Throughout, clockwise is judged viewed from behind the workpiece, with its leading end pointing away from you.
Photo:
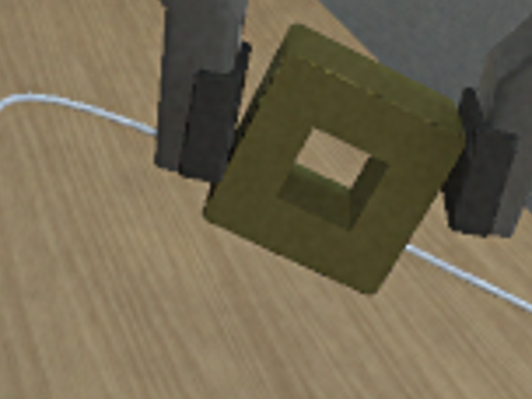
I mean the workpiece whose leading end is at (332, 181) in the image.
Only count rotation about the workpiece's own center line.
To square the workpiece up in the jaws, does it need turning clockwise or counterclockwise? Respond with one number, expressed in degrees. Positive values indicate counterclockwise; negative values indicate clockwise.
-15
